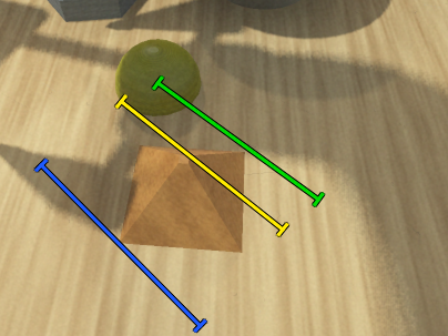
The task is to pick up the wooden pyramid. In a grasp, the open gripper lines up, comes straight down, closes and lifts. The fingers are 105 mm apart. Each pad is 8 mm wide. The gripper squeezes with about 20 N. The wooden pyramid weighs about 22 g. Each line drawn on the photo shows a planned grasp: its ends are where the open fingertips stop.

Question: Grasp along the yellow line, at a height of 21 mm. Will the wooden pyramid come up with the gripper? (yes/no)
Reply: no
